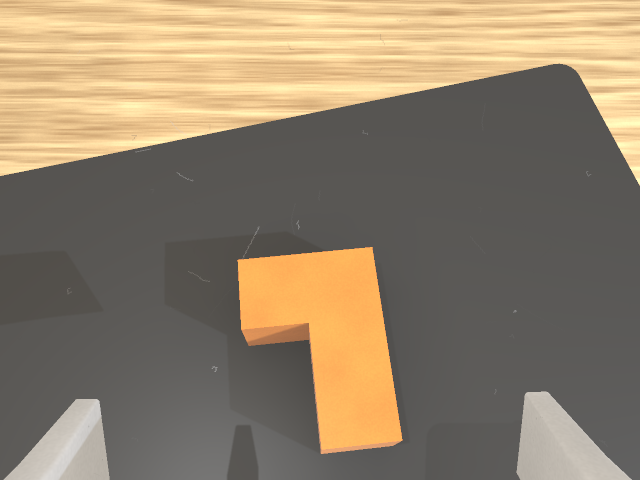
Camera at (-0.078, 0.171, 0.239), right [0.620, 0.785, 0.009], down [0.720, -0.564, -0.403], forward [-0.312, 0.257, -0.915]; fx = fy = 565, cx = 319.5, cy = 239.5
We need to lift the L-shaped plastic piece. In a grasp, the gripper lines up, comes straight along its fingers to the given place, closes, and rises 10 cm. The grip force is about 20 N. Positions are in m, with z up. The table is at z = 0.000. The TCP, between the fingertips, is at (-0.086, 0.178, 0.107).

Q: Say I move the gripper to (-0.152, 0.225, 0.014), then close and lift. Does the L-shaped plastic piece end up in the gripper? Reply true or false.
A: true
